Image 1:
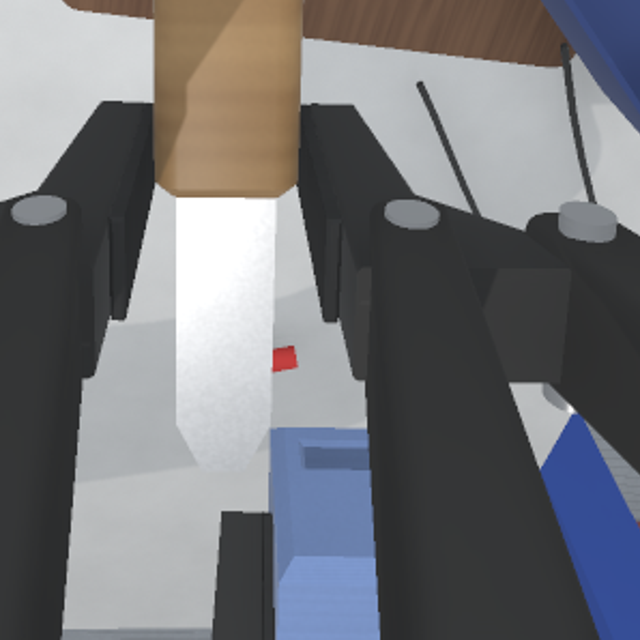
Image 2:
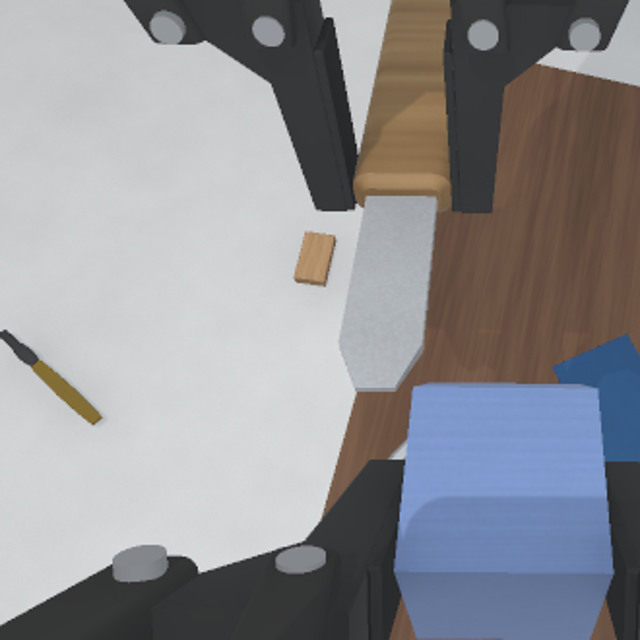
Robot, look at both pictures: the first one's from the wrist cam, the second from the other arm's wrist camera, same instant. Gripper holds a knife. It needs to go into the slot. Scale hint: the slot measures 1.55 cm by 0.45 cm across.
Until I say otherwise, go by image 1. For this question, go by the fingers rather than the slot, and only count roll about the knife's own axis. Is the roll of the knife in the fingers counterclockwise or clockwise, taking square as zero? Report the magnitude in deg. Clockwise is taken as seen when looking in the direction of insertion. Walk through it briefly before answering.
Across its leading end, its midline runs from (201, 467) to (244, 468)
Square in the fingers, that would run from (201, 467) to (244, 468)
So it's rolled about 0°
Answer: 0°
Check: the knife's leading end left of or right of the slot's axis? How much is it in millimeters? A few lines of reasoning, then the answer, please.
Leading end at (222, 467), slot at (354, 454)
Gap along the axis ≈ 4.8 mm
Pushed straight in, it lands at (222, 497)
Its miss has a component of 131.0 px left
Scale that way ≈ 6.75 px/mm
Offset = 131.0 / 6.75 = 19.4 mm
Answer: 19.4 mm left
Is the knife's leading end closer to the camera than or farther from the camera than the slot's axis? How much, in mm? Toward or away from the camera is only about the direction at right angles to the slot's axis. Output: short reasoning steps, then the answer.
Image 1: leading end at (222, 467), slot at (354, 454)
Image 2: leading end at (375, 389), slot at (507, 446)
Let g be the gap along the axis, d the offset away from image 1's camera, and s the offset to the right in image 1
s ≈ -19.4 mm
In image 1 it looks -4.1 mm out along the axis: 0.76 g + 0.65 d + 0.06 s = -4.1
In image 2 it looks 8.3 mm out along the axis: 0.88 g - 0.48 d + 0.04 s = 8.3
Solving: g = 4.8 mm, d = -10.1 mm
Answer: 10.1 mm closer
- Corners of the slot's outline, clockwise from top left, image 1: (303, 442), (402, 444), (408, 467), (305, 465)
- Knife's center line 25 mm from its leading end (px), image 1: (224, 309)
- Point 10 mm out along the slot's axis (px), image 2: (507, 392)
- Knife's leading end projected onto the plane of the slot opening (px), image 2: (371, 417)
